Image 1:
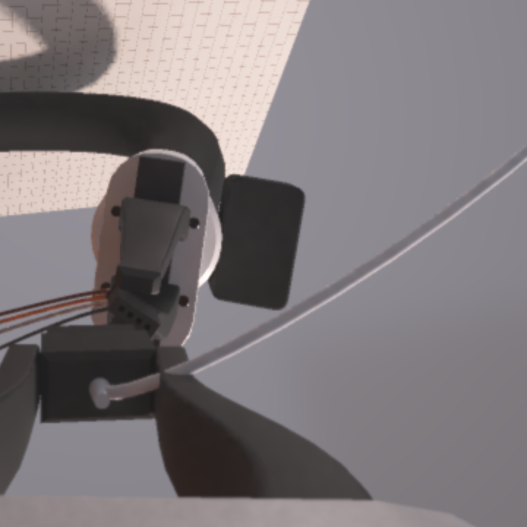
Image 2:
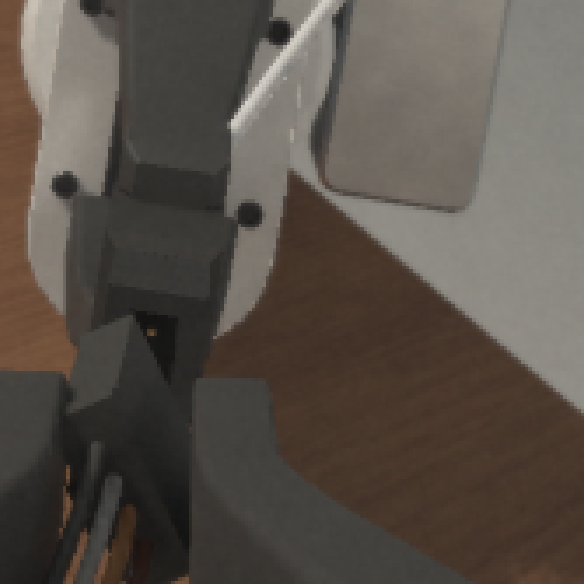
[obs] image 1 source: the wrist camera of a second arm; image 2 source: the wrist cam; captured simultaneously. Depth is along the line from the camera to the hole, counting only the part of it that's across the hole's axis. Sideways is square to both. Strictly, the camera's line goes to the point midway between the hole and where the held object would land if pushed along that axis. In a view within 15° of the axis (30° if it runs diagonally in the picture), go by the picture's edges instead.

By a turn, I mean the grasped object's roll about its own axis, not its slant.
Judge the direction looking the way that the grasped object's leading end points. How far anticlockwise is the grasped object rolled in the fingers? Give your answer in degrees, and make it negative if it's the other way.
27.4
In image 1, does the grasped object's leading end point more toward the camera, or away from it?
Toward
